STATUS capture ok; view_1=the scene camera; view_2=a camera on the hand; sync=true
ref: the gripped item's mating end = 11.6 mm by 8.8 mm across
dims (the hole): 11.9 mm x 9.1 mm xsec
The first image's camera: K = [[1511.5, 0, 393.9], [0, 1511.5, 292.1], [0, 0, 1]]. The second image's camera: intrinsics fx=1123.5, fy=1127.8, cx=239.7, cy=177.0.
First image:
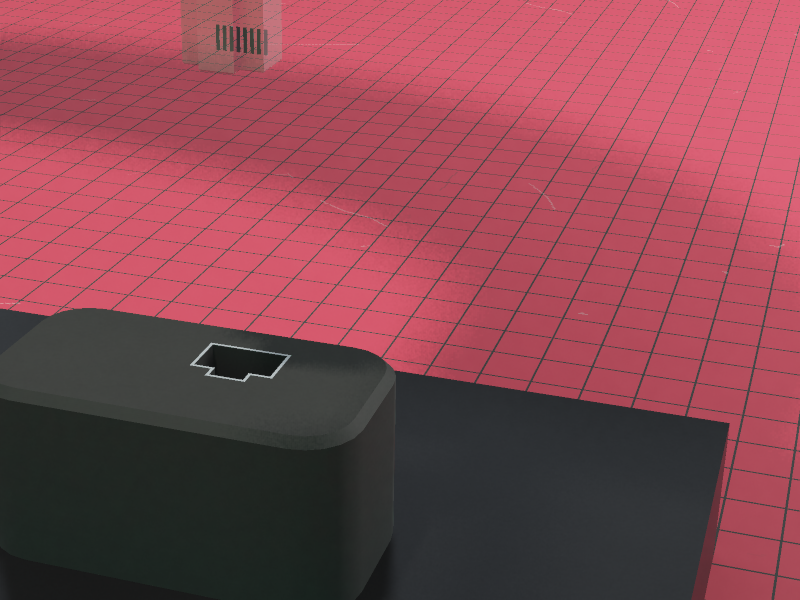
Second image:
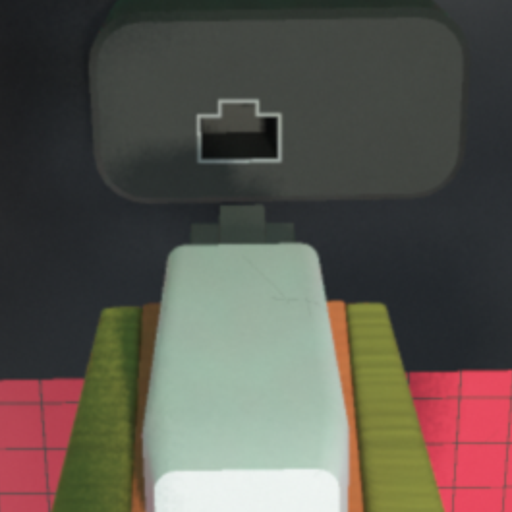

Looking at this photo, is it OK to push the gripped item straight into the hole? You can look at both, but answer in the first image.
Yes. It's lined up and straight, so guide it straight in.
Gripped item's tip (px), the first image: (232,62)
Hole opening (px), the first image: (240,360)
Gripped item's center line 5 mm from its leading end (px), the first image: (231,25)
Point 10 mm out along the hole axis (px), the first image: (239,298)
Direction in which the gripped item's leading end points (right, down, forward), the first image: [-0.02, 0.91, 0.42]
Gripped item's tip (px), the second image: (242,249)
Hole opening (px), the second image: (239,138)
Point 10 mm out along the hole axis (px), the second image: (239,158)
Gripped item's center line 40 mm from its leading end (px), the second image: (245,435)
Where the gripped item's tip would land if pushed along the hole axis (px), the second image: (239,137)
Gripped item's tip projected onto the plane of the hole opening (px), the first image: (240,360)

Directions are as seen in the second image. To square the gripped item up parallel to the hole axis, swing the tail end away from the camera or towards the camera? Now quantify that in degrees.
0°
